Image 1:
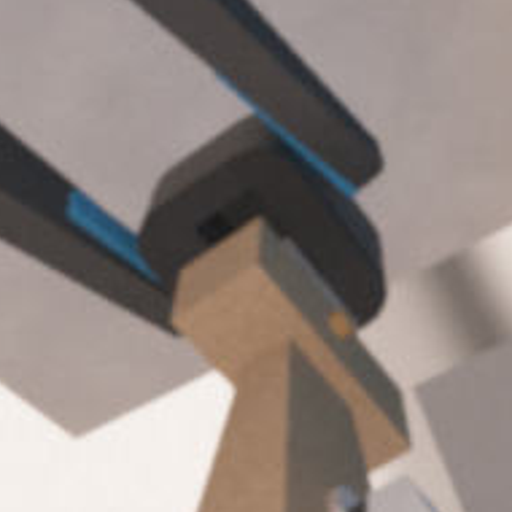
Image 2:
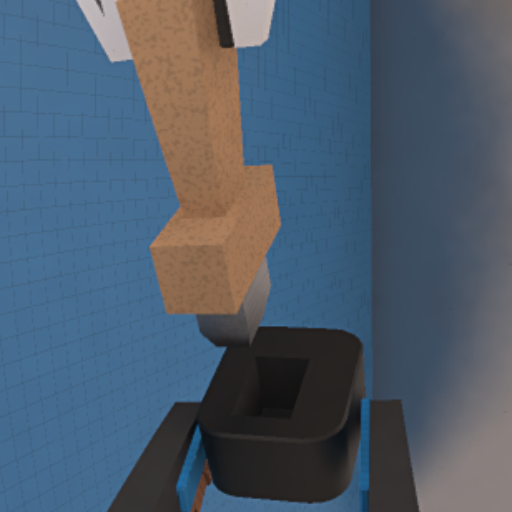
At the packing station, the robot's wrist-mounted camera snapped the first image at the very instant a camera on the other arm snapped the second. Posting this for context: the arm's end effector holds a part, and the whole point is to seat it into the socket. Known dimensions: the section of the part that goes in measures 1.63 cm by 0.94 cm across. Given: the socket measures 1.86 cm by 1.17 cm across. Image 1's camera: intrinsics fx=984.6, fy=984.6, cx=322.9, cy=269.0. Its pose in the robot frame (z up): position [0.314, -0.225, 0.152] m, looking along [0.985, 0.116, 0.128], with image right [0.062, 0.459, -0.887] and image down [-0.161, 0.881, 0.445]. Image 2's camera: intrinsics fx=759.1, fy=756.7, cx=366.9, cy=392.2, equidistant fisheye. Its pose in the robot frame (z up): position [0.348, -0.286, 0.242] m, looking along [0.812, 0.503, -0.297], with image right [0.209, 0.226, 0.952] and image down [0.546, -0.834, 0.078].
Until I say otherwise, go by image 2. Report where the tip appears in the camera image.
(240, 329)

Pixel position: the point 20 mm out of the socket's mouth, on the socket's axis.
(259, 300)

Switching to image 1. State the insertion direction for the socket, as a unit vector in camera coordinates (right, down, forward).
[0.00, -0.47, 0.88]

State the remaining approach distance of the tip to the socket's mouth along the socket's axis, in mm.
12 mm

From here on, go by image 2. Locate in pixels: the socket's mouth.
(271, 385)

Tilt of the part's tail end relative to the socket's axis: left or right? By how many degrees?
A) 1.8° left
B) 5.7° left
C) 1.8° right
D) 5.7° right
A

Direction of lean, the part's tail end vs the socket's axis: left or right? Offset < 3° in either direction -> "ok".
ok

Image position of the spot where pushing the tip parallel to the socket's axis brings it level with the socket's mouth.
(249, 377)

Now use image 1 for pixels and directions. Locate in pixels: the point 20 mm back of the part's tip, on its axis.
(296, 355)

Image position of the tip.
(295, 282)

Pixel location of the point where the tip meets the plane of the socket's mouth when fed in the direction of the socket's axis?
(297, 245)

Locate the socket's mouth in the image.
(260, 252)

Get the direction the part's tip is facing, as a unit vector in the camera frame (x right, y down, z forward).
[-0.03, -0.45, 0.89]

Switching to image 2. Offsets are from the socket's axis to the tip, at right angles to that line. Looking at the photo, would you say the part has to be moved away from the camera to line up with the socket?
No

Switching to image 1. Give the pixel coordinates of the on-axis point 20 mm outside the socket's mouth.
(252, 319)

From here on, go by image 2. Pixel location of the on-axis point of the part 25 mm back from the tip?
(217, 212)

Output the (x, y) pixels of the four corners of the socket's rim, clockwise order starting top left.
(255, 356), (309, 358), (290, 418), (230, 414)
